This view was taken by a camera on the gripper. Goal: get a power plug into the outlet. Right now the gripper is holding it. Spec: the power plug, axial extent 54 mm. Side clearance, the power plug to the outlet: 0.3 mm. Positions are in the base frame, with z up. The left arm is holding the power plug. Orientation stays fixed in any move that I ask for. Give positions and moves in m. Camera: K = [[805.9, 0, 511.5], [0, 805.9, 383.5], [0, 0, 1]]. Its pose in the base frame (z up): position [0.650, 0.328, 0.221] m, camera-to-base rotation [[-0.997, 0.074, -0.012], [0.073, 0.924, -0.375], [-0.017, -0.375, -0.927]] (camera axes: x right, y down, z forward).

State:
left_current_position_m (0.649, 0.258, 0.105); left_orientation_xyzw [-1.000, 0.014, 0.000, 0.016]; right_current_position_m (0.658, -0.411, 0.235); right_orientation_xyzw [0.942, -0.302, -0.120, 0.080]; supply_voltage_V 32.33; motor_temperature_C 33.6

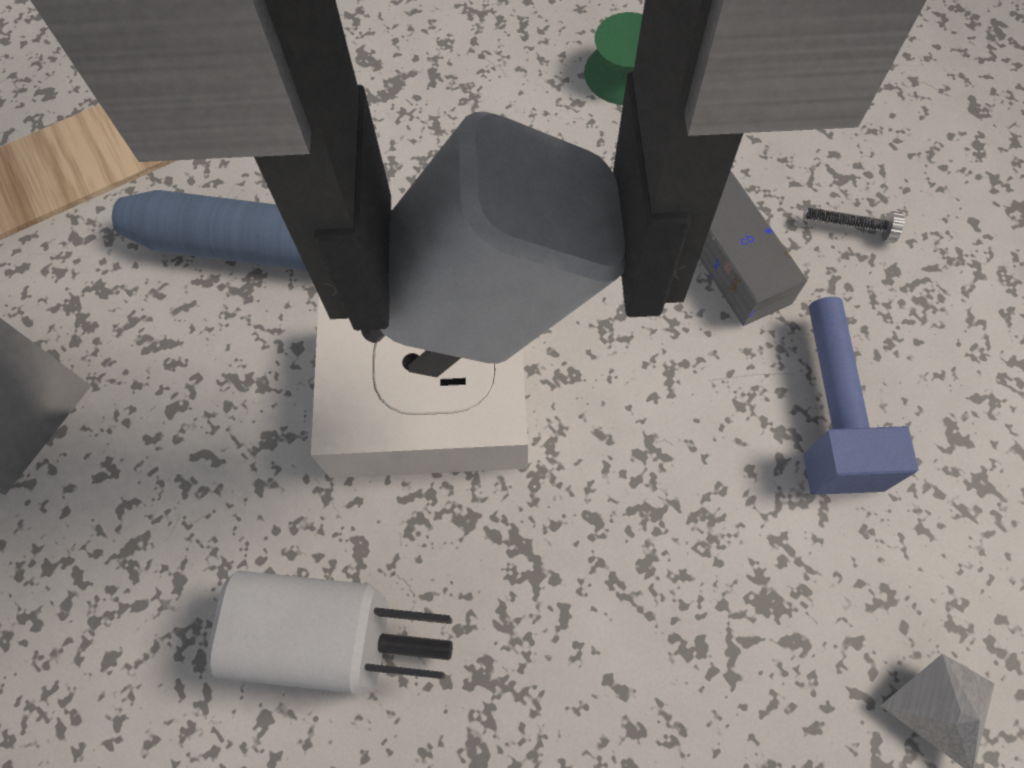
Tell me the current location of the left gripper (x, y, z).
(0.649, 0.258, 0.105)
